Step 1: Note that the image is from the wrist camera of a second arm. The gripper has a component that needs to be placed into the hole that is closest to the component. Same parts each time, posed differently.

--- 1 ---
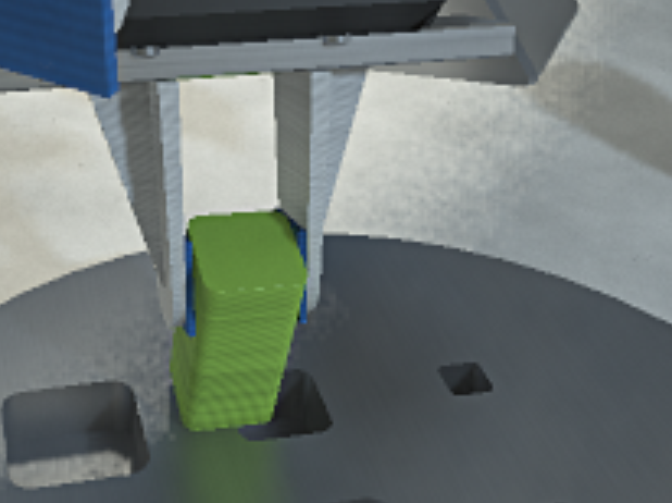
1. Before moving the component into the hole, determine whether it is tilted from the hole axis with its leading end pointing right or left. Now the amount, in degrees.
5° left
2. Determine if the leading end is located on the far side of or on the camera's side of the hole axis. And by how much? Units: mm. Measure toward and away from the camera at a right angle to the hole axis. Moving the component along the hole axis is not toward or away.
1 mm to the far side
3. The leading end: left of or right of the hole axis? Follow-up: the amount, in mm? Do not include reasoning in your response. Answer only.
13 mm left
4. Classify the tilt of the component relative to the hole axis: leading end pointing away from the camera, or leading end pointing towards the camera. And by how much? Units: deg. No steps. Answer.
10° away
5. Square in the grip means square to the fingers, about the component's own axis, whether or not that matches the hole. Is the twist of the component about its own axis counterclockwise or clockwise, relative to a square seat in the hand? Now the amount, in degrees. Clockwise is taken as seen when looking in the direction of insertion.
0°
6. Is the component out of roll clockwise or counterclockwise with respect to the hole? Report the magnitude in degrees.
0°

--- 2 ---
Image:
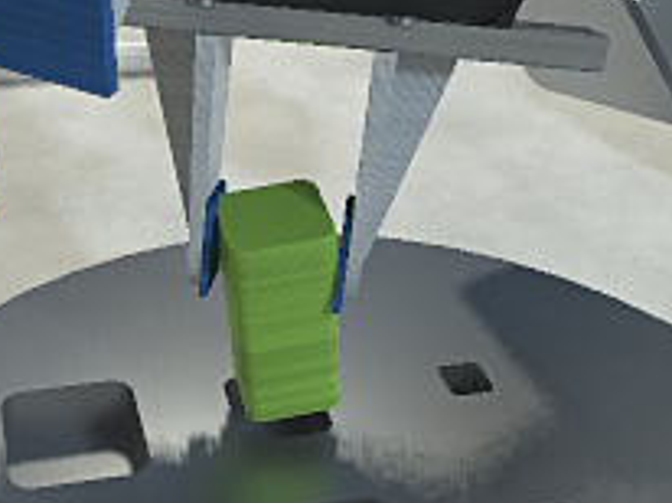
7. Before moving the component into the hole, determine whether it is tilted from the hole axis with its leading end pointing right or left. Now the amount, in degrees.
7° right
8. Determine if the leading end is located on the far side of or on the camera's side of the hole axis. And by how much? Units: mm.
2 mm to the camera's side
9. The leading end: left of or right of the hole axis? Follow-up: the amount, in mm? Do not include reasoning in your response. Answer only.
2 mm right
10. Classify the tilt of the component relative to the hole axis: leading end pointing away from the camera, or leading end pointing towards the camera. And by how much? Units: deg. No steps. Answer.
3° away
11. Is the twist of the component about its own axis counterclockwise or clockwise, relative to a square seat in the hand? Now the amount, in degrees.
19° counterclockwise
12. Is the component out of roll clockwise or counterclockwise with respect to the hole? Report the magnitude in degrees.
4° clockwise

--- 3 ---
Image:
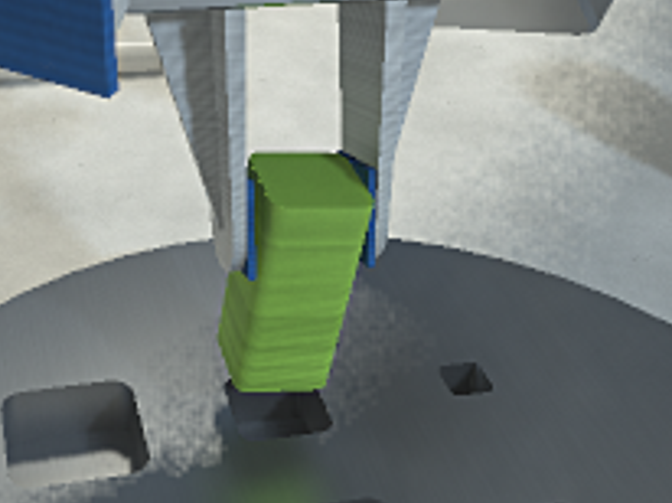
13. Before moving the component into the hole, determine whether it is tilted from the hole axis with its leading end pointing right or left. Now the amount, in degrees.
6° left
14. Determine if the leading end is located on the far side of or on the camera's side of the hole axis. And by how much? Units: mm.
2 mm to the camera's side
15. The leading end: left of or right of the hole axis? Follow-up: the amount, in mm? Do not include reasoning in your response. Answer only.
2 mm left
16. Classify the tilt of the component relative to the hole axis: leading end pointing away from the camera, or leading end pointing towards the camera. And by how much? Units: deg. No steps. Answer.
2° towards
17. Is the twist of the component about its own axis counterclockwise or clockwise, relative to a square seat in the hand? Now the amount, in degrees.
0°
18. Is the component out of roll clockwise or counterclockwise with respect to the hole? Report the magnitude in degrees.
0°

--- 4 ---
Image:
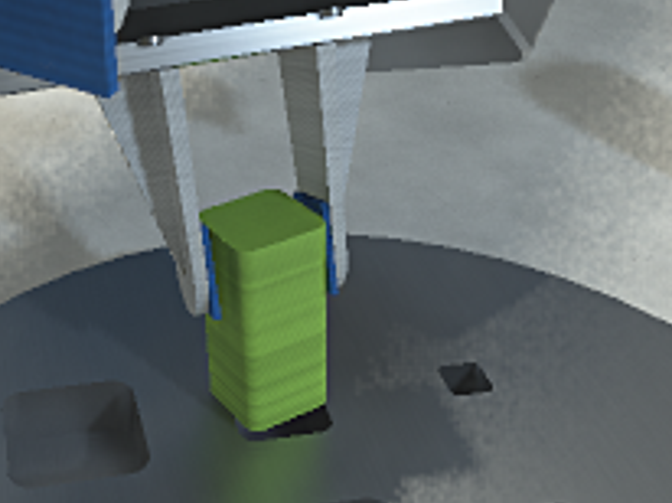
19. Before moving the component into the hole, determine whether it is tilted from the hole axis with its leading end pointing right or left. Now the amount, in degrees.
6° right
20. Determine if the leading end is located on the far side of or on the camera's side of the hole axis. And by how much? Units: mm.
1 mm to the far side
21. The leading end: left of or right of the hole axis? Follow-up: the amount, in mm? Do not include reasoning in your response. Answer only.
2 mm left
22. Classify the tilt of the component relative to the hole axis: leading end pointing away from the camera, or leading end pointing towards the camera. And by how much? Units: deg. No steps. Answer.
4° towards
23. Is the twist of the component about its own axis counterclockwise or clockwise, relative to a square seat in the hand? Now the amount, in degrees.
14° counterclockwise
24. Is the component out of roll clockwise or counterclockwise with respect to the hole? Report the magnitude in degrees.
17° counterclockwise

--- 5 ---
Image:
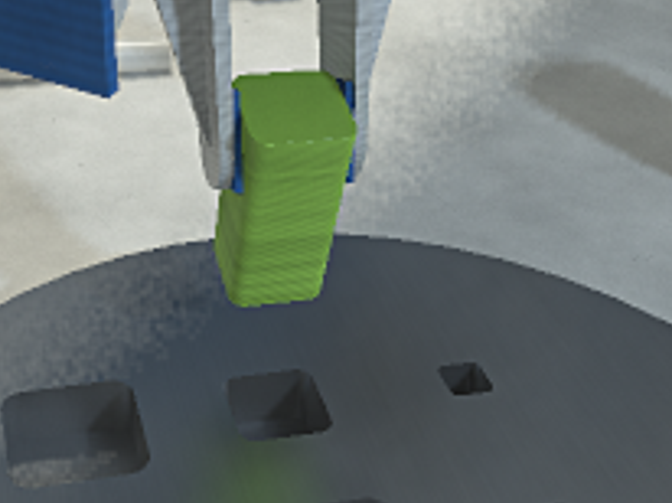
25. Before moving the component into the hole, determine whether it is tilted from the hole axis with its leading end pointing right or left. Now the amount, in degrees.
4° left
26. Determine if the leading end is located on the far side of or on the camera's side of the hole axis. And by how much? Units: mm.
15 mm to the far side
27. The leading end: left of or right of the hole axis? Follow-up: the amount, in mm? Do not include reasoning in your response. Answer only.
5 mm left
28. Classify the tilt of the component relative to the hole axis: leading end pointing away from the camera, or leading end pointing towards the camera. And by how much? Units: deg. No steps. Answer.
11° away
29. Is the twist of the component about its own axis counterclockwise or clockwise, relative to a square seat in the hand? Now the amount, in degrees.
0°
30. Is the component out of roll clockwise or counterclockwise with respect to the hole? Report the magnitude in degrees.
0°

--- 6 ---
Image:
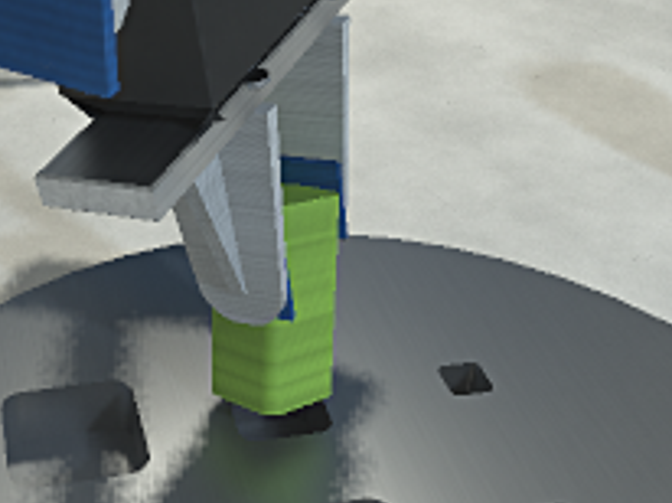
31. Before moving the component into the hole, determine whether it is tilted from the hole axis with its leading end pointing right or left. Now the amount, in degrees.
4° right
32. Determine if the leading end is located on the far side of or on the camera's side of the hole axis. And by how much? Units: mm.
1 mm to the camera's side
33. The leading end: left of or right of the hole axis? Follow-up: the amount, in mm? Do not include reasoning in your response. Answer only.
2 mm left
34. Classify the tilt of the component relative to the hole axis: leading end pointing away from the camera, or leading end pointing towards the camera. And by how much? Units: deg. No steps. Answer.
20° towards
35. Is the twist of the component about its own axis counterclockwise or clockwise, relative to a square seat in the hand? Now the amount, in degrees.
19° clockwise
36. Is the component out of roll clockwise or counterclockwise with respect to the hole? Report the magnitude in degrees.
29° counterclockwise

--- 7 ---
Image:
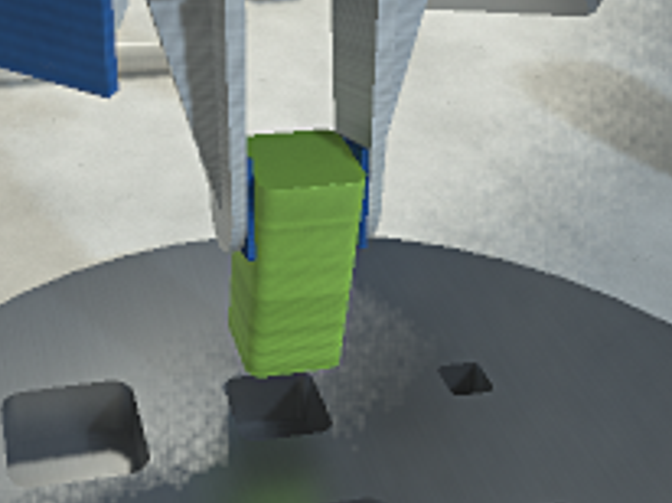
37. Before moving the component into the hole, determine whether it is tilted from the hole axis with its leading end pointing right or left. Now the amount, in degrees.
0°
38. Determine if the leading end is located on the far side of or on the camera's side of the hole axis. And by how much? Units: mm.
0 mm
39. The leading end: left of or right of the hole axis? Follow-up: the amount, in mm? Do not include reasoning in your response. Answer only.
0 mm
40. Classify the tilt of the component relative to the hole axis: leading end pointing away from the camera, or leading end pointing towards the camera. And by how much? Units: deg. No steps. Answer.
0°
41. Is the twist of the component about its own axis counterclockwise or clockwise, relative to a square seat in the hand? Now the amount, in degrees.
0°
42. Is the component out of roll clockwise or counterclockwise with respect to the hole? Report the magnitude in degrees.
0°
